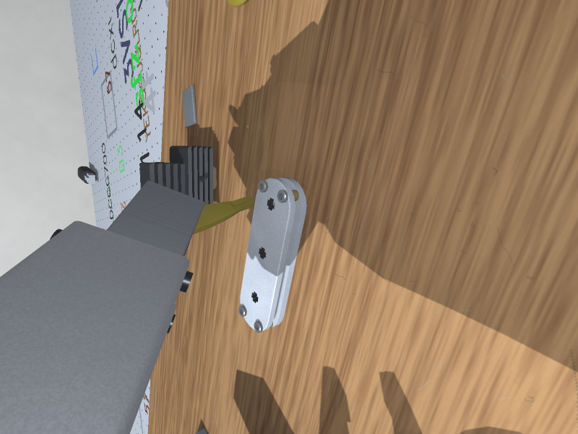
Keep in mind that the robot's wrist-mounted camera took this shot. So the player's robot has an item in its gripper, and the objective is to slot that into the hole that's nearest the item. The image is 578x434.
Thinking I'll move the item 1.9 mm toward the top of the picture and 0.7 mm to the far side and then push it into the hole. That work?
Not yet. That move goes the wrong way. Tilt the item's back end 12° toward the top of the picture, pivoting on its tip. Turn it 19° counterclockwise, as seen from its back end. Move the item 1.9 mm toward the bottom of the picture and 0.7 mm to the far side. Then push it straight in.

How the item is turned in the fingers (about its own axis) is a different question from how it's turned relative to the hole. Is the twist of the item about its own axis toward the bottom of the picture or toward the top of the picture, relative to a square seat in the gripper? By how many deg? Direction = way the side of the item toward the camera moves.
Unclear from this view: somewhere between 28° up and 7° down. I'd look again from closer, or from another side.

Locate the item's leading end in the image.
[250, 201]

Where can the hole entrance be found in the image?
[270, 204]

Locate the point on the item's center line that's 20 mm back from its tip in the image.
[210, 214]

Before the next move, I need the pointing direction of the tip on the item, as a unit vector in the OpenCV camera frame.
[0.70, -0.29, 0.65]

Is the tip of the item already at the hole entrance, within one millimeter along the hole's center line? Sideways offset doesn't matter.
No

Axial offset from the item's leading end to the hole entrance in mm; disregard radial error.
11.8 mm

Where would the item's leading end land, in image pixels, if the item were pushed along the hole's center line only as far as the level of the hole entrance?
[271, 200]
